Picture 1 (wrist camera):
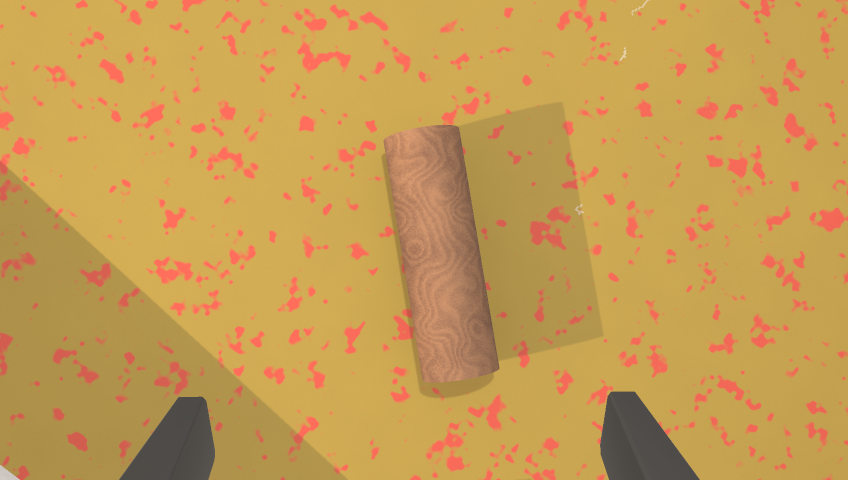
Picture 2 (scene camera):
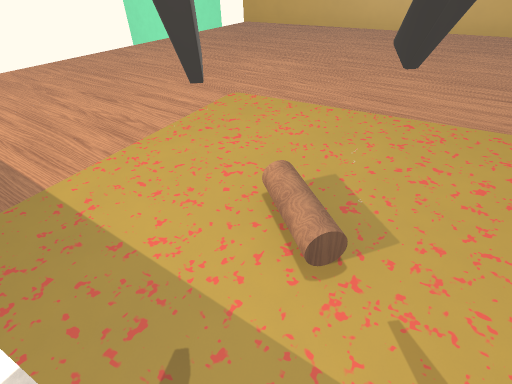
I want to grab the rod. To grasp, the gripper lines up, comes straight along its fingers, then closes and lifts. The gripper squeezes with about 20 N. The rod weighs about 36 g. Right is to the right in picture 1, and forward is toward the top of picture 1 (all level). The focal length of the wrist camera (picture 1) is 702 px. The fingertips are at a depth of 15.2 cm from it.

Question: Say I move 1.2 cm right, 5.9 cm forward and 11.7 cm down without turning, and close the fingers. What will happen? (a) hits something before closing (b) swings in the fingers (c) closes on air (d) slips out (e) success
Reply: e
